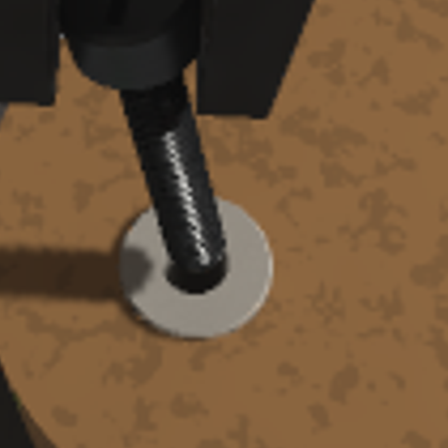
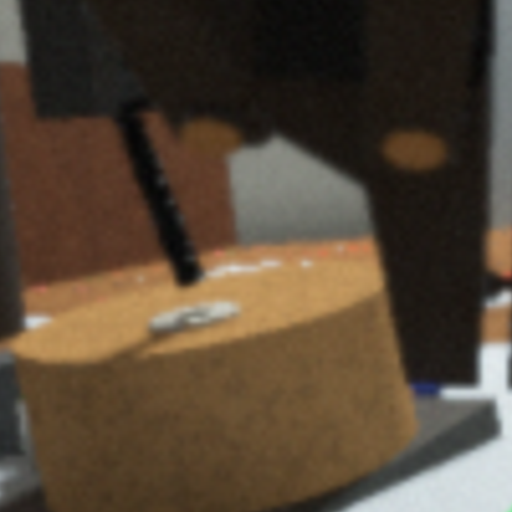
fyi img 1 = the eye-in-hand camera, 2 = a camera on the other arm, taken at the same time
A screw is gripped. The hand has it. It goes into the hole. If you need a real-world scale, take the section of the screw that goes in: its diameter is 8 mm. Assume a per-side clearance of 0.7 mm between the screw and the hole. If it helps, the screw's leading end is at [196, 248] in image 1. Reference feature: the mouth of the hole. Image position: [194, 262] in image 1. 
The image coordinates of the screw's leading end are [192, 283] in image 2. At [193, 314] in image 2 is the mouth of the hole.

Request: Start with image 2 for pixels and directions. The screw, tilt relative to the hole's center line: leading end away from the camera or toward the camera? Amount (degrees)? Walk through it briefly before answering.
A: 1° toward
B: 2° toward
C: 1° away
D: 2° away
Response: If it were straight, the screw would be seen about 81° from end-on
It's seen about 79° from end-on
Its tail end leans 81 - 79 = 2° toward the camera, so its leading end points away from the camera
=> D

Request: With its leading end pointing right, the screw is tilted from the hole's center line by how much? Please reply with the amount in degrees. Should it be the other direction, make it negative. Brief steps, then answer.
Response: Leading end at [192, 283]
30 mm back along its center line: [145, 163]
If it were straight, that would be at [166, 157]
The difference has a component of 22.3 px left
At about 4.42 px/mm, that's 22.3 / 4.42 = 5.0 mm
Its tail end leans asin(5.0 / 30) = 10° that way, so its leading end points right
=> +10

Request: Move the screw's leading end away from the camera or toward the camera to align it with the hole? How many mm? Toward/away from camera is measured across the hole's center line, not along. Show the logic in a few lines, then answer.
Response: Image 2: leading end at [192, 283], hole at [193, 314]
Image 1: leading end at [196, 248], hole at [194, 262]
Let g be the gap along the axis, d the offset away from image 2's camera, and s the offset to the right in image 2
s ≈ 1.1 mm
In image 2 it looks 7.2 mm out along the axis: 0.98 g + 0.18 d = 7.2
In image 1 it looks 0.3 mm across the axis (right is positive): 0.81 d + 0.59 s = 0.3
Solving: g = 7.4 mm, d = -0.4 mm
=> away, 0.4 mm
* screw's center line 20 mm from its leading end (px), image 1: [173, 164]
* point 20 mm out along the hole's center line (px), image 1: [192, 198]
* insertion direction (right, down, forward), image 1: [0.08, 0.55, 0.83]
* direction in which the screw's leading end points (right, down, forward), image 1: [0.20, 0.64, 0.75]
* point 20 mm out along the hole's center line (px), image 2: [176, 231]
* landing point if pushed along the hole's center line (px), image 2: [198, 313]
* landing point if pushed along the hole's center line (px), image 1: [197, 270]
